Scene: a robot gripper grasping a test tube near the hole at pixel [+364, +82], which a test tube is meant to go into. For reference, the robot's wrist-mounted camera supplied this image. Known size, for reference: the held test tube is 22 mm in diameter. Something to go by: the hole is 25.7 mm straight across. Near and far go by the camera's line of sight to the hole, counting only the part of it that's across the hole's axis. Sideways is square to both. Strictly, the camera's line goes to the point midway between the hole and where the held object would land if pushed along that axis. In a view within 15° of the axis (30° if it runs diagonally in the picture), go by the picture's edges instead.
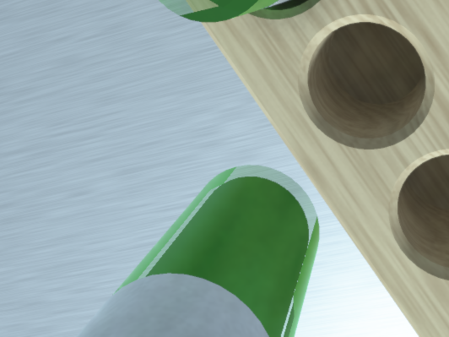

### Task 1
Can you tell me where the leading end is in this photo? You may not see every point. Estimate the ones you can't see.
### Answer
(256, 225)

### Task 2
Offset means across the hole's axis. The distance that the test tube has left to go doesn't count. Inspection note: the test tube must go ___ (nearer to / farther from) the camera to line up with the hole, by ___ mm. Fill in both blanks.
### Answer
Nearer to, 23.7 mm

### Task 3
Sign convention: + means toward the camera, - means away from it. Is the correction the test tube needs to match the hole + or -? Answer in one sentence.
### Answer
The correction is +.

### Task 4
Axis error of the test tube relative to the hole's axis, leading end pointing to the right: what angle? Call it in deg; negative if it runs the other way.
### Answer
-2

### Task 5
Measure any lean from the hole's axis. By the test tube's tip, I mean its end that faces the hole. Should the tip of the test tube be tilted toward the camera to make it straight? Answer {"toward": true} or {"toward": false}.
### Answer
{"toward": true}

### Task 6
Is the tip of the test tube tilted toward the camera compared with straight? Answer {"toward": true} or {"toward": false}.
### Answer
{"toward": false}

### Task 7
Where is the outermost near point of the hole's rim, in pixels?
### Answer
(393, 30)

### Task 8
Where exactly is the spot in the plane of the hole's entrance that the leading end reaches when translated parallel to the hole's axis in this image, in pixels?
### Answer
(295, 162)

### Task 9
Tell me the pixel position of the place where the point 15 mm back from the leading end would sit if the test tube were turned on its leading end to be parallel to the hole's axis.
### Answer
(224, 277)

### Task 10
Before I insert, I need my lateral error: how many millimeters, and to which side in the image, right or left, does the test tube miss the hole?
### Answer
4.6 mm, left

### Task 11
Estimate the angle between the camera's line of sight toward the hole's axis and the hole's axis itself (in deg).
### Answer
14 degrees
